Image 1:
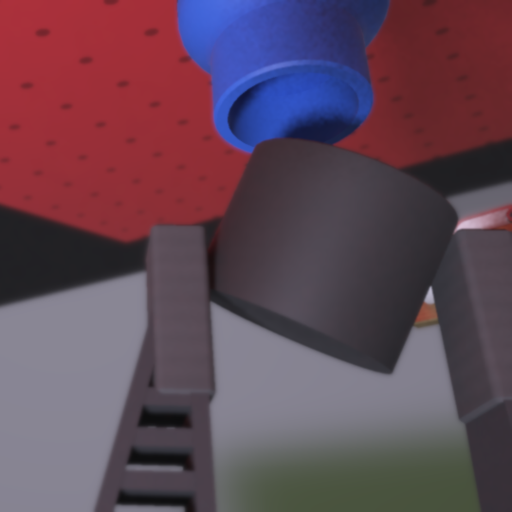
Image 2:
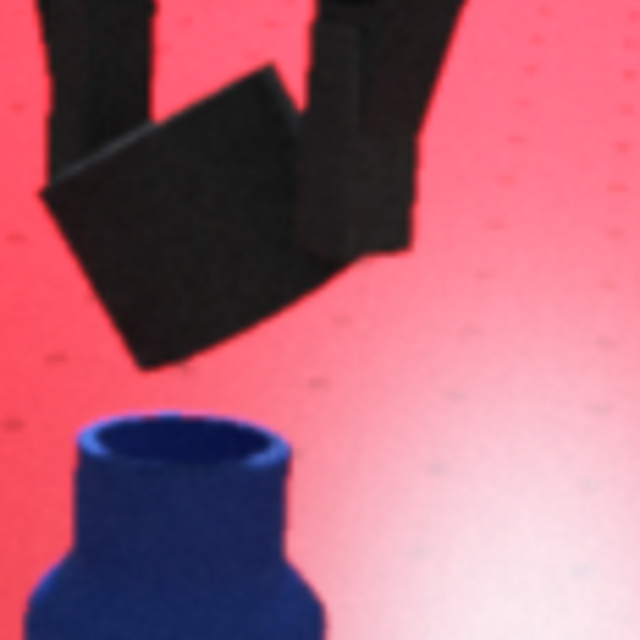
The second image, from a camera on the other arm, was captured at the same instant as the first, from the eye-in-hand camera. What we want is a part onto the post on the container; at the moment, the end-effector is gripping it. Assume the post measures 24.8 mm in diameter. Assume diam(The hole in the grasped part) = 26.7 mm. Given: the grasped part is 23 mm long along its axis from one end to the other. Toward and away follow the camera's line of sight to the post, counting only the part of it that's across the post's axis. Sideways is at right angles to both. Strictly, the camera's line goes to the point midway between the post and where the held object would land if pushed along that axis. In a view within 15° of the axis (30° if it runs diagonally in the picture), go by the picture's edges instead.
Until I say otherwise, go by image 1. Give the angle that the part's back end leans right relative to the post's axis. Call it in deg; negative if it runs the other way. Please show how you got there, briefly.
Leading end at [351, 185]
20 mm back along its center line: [296, 309]
If it were straight, that would be at [370, 311]
The difference has a component of 73.6 px left
At about 7.59 px/mm, that's 73.6 / 7.59 = 9.7 mm
Its back end leans asin(9.7 / 20) = 29° that way, so its leading end points right
Final answer: -29
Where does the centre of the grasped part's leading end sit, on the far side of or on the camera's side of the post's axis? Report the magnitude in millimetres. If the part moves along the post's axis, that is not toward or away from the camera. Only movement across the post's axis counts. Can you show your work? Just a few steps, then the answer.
Image 1: leading end at [351, 185], post at [291, 114]
Image 2: leading end at [255, 306], post at [183, 438]
Let g be the gap along the axis, d the offset away from image 1's camera, and s the offset to the right in image 1
s ≈ 7.2 mm
In image 1 it looks 11.4 mm out along the axis: 0.8 g + 0.6 d - 0.02 s = 11.4
In image 2 it looks 15.0 mm out along the axis: 0.96 g - 0.24 d - 0.13 s = 15.0
Solving: g = 16.1 mm, d = -2.2 mm
Final answer: camera's side, 2.2 mm
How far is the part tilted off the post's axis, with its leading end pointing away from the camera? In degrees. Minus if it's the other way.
-13
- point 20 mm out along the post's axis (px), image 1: [303, 222]
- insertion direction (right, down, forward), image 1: [0.05, -0.89, 0.46]
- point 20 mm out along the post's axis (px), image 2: [190, 266]
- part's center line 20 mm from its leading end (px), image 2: [167, 149]
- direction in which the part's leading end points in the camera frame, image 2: [0.49, 0.86, 0.14]
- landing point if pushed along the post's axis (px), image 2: [249, 444]
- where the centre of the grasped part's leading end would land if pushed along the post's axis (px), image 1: [338, 97]
